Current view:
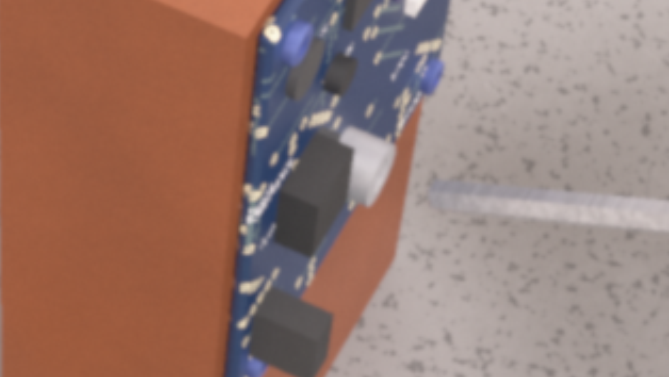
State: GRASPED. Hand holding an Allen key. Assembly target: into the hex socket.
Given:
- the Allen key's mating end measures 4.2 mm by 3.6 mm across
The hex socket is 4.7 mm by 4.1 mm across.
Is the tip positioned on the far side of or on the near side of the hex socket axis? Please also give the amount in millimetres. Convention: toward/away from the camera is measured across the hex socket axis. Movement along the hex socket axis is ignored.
0.6 mm to the near side
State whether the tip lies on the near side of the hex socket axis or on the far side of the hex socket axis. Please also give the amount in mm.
0.6 mm to the near side
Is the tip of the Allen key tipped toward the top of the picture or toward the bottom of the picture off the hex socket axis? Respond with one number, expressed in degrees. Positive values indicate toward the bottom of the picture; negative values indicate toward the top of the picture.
15
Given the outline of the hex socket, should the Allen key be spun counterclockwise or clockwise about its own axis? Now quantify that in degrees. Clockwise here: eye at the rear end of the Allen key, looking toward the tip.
Unclear from this view: somewhere between 19° clockwise and 11° counterclockwise. A closer look or another angle would help.
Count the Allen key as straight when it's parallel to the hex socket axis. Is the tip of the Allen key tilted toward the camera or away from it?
away
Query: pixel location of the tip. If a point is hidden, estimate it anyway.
[435, 195]
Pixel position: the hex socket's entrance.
[380, 175]
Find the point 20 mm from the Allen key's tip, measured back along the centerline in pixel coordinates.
[574, 208]
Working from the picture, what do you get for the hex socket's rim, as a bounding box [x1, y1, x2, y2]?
[373, 160, 388, 191]
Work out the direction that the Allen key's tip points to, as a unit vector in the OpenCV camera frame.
[-0.72, -0.08, 0.69]
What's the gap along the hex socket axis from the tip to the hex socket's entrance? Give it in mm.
7.3 mm
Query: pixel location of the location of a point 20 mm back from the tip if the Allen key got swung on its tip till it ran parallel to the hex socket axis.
[584, 259]
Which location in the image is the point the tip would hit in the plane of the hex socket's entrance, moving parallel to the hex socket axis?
[381, 172]
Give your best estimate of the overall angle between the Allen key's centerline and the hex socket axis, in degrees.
29
